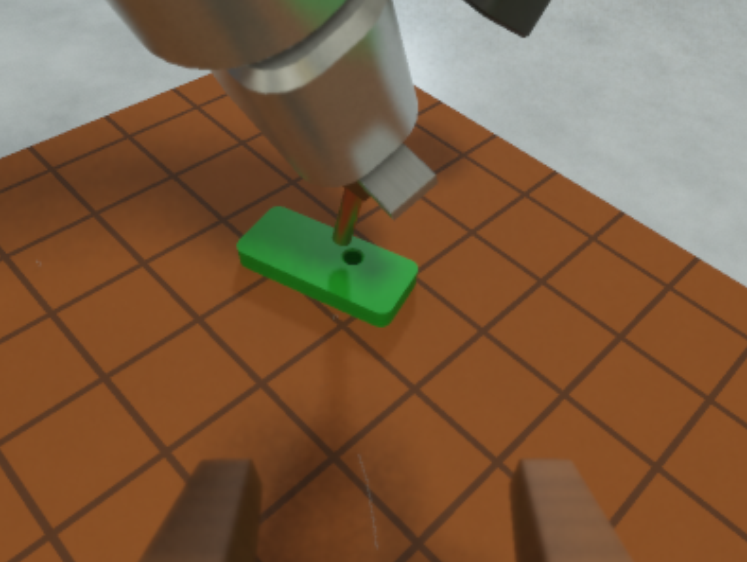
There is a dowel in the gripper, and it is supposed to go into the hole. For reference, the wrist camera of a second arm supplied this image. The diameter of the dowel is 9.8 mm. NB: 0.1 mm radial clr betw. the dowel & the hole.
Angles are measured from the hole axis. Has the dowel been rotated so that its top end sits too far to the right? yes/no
yes

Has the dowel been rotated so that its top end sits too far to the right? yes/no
yes

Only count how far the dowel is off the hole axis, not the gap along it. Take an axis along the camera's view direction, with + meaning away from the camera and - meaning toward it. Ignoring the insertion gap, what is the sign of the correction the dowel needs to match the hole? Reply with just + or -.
-

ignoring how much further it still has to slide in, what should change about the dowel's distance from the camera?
make it closer

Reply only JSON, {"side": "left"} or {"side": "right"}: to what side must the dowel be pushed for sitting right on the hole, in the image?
{"side": "right"}

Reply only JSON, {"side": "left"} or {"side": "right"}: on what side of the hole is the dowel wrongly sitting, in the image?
{"side": "left"}
